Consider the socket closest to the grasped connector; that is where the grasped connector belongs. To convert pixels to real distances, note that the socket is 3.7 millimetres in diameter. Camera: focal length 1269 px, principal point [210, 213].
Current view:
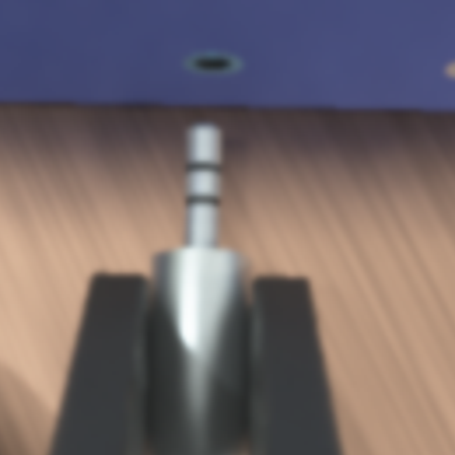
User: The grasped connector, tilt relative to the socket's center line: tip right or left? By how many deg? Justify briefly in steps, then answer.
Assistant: Tip at [204, 127]
30 mm back along its center line: [197, 418]
If it were straight, that would be at [198, 418]
The difference has a component of 1.4 px left
At about 10.14 px/mm, that's 1.4 / 10.14 = 0.1 mm
Its rear end leans asin(0.1 / 30) = 0° that way
Answer: 0 deg
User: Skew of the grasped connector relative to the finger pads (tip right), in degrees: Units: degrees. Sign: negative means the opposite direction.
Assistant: 0
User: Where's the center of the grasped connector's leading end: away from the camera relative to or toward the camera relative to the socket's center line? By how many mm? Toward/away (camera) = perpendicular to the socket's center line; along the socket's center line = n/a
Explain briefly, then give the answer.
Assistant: Tip at [204, 127], socket at [213, 63]
Gap along the axis ≈ 3.9 mm
Pushed straight in, it lands at [204, 92]
Its miss has a component of 28.5 px away from the camera
Scale that way ≈ 3.31 px/mm
Offset = 28.5 / 3.31 = 8.6 mm
Answer: away, 8.6 mm
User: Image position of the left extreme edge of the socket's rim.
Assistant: [194, 63]
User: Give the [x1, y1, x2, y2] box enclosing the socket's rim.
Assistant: [194, 56, 232, 70]
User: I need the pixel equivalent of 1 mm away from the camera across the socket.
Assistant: 3.5
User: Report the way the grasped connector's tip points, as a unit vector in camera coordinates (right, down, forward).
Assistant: [0.02, -0.97, 0.23]
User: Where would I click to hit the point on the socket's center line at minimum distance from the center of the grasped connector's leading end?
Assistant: [212, 101]
